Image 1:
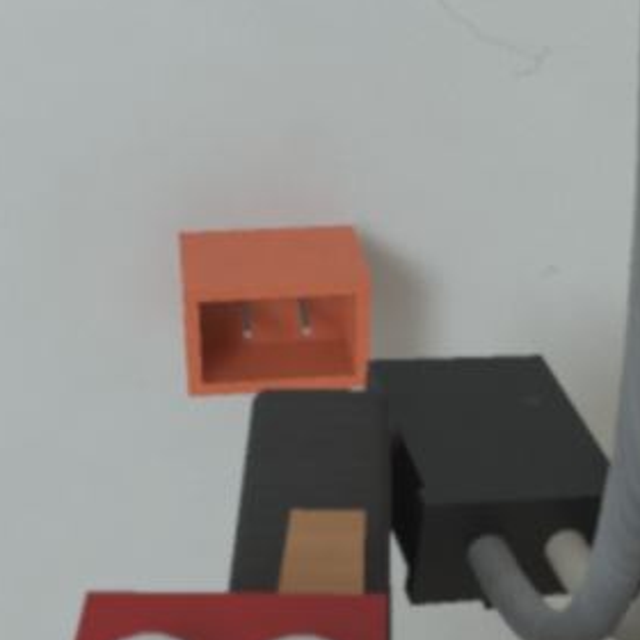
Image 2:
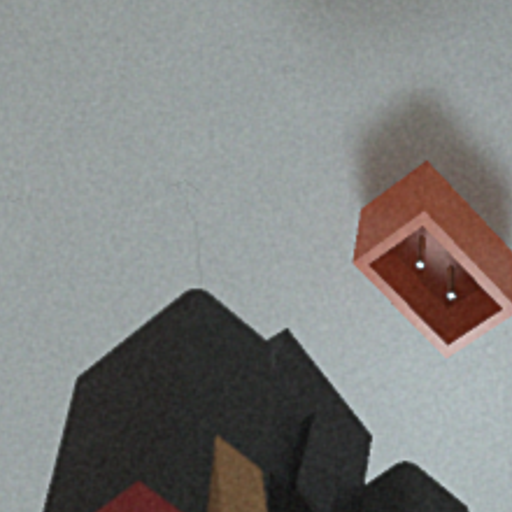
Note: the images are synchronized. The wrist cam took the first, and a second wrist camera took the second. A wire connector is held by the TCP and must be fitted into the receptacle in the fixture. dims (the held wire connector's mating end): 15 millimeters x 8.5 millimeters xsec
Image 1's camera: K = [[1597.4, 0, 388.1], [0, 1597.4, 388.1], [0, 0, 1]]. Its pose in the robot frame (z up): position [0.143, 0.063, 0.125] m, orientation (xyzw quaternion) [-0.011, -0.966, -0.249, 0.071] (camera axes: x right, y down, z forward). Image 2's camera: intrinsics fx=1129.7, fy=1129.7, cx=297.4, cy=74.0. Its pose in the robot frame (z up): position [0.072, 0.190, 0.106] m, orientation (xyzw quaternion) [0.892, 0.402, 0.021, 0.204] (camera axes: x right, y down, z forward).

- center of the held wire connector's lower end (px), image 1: (448,399)
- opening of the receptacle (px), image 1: (278,339)
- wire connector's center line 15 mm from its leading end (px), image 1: (501,502)
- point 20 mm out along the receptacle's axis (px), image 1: (297,440)
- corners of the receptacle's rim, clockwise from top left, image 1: (197,301), (356,293), (356,375), (201,384)
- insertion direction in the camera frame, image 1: [-0.14, -0.48, 0.87]
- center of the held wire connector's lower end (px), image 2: (298,399)
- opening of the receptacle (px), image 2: (435,286)
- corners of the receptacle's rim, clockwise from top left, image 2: (367,264), (423,225), (503,309), (447,346)
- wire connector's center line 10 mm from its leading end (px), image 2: (282,456)
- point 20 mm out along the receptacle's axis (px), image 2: (432,385)
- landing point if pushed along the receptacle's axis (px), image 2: (326,257)
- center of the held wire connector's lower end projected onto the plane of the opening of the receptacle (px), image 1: (398,260)

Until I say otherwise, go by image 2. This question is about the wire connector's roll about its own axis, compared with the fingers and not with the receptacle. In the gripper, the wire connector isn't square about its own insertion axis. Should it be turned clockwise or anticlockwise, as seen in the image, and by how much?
anticlockwise, 5°

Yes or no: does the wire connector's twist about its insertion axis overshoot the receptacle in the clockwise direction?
Yes

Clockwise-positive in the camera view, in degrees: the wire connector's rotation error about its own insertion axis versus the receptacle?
5°

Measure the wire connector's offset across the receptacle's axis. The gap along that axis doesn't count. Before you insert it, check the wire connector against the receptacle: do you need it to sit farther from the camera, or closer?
Farther

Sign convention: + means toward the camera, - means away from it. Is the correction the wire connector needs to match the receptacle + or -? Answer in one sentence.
The correction is -.

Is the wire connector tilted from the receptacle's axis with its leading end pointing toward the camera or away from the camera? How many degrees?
6° away

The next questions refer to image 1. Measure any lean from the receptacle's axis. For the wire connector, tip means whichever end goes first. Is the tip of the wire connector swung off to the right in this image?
No.
